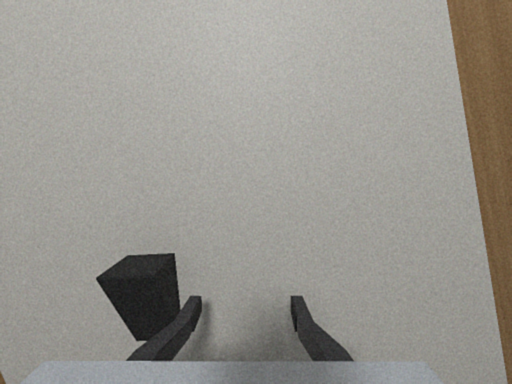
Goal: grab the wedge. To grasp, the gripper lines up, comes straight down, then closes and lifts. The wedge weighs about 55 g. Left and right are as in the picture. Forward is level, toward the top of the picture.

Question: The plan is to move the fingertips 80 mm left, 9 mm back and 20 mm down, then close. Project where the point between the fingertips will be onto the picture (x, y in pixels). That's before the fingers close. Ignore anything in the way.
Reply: (146, 297)

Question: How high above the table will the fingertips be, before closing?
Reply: 10 mm

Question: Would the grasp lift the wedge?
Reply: Yes
